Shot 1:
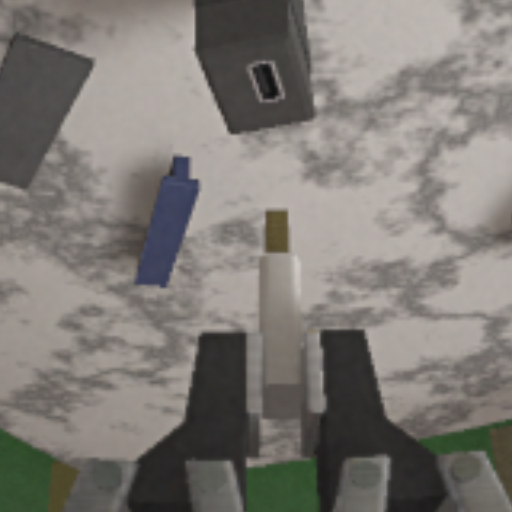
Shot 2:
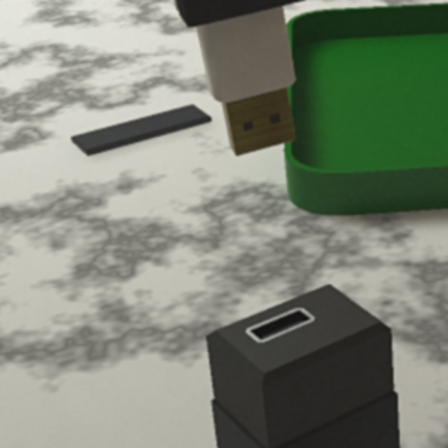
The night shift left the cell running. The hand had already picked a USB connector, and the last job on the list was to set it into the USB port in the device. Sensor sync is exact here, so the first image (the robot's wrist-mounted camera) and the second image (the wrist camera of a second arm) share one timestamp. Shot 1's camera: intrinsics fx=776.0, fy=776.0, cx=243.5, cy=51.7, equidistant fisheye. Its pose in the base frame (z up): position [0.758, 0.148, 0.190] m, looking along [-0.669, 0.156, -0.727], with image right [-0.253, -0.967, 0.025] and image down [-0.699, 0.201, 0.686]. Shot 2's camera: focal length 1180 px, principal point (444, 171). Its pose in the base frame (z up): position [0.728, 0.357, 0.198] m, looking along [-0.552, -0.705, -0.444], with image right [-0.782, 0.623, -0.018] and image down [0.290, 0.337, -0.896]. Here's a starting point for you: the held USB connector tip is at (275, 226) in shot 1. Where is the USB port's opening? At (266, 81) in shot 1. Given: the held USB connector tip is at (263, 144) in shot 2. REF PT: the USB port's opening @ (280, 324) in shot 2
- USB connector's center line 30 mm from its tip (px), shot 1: (280, 355)
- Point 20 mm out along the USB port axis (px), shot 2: (272, 241)
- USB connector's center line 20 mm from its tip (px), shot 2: (245, 48)
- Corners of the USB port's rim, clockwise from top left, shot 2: (248, 330), (299, 309), (311, 319), (260, 340)
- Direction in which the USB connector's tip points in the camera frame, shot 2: [0.09, 0.87, 0.49]
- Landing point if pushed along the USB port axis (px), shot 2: (280, 324)
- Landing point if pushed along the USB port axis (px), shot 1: (266, 81)
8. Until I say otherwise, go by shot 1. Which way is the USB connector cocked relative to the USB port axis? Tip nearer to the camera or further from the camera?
Further
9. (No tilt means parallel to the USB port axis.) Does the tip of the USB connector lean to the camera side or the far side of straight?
It leans to the far side, by 5°.
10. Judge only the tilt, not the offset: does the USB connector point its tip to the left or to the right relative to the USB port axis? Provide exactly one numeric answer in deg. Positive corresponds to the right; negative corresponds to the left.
+1
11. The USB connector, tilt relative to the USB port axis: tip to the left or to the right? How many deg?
Right, 1 degree
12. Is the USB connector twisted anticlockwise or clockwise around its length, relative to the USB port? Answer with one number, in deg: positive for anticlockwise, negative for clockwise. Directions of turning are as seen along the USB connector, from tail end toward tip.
-15
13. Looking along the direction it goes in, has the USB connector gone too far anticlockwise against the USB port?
No
